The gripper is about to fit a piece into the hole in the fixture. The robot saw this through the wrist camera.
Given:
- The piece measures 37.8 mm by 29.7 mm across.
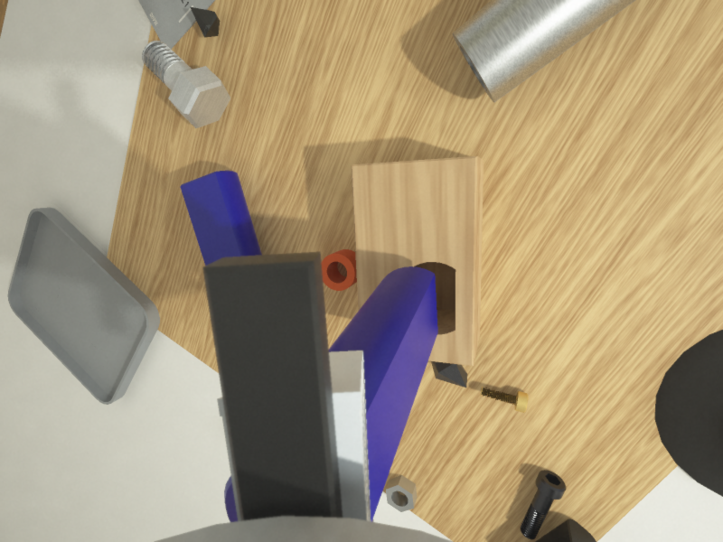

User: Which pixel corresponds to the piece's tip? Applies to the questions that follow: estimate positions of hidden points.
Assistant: (414, 301)

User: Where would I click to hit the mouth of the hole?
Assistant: (433, 299)

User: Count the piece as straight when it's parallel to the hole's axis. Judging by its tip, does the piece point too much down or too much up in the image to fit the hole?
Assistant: up

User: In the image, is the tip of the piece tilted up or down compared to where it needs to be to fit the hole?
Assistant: up

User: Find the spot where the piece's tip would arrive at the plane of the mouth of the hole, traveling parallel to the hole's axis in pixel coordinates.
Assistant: (418, 296)

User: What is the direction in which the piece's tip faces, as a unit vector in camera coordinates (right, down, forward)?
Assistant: [0.35, -0.37, 0.86]

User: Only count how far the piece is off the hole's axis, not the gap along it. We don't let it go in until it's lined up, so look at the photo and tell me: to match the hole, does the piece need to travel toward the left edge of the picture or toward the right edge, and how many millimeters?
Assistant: Toward the right edge, 7 mm

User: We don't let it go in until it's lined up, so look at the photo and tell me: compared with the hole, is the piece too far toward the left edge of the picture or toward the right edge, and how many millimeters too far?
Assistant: Toward the left edge, 7 mm

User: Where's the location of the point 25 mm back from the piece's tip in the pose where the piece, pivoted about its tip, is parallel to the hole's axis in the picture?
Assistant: (401, 319)
